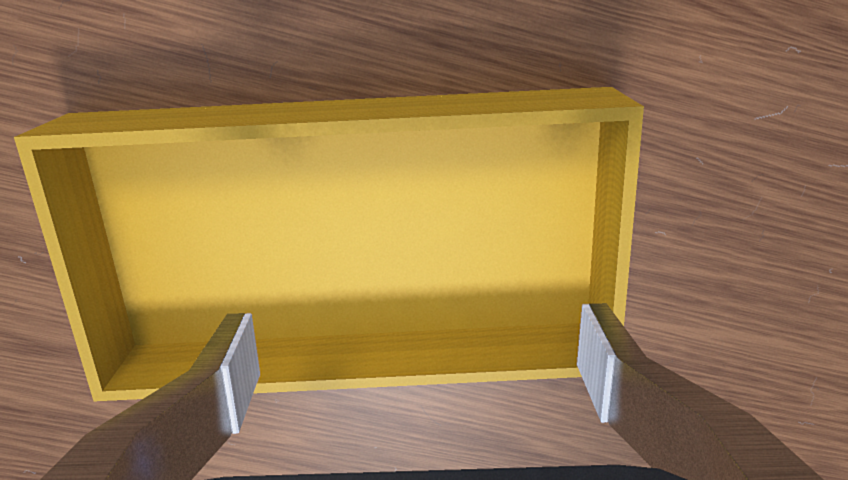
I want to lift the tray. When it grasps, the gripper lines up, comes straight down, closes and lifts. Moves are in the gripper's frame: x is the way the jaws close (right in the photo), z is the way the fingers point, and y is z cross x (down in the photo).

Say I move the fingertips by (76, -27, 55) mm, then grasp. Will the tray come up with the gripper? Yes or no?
Yes

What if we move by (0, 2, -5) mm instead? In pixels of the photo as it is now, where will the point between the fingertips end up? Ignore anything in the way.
(418, 355)

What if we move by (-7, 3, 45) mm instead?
(395, 274)

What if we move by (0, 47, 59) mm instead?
(418, 362)
